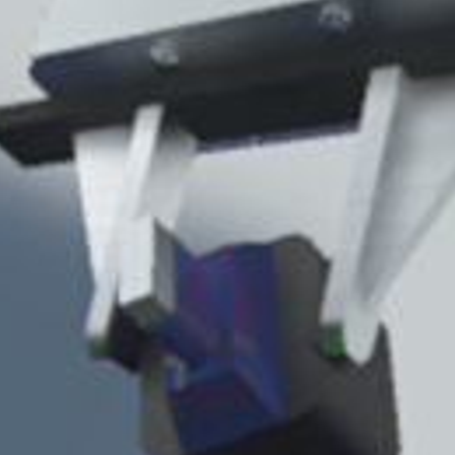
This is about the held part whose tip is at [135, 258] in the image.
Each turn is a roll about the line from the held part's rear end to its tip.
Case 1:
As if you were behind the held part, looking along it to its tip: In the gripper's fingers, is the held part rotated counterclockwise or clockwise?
Clockwise
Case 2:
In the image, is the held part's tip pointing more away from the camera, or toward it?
Toward
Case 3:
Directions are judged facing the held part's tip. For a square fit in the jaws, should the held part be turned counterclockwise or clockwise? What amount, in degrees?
Clockwise, 19°
